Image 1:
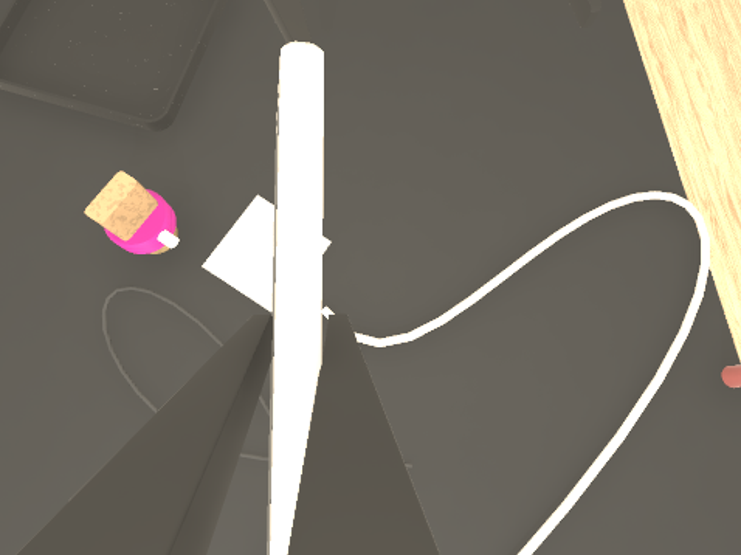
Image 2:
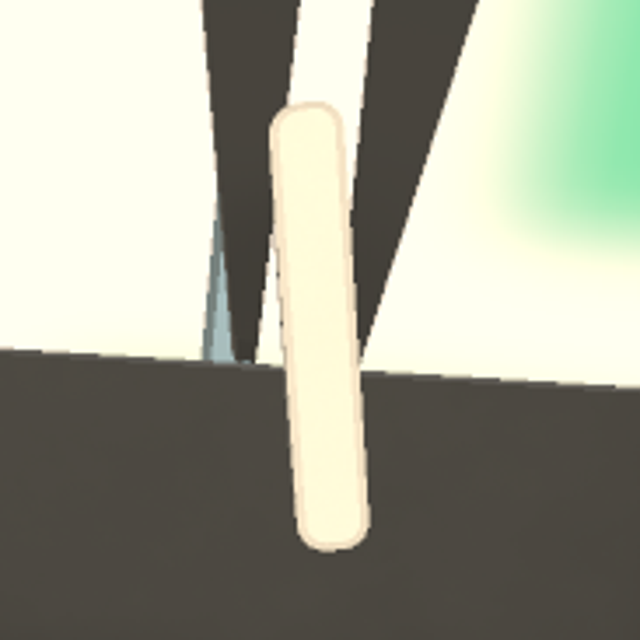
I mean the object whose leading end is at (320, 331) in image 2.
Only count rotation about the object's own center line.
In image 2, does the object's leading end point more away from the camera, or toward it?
Toward

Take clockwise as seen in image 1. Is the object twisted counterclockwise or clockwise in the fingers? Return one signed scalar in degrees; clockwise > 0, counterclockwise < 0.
11

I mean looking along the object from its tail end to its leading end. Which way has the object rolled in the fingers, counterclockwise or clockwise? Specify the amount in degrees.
Clockwise, 11°
